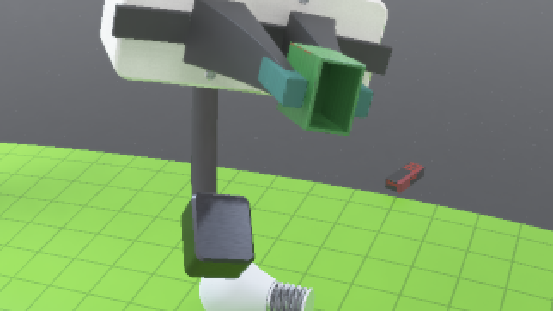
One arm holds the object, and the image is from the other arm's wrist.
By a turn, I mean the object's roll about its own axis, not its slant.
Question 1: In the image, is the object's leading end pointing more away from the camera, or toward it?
Toward
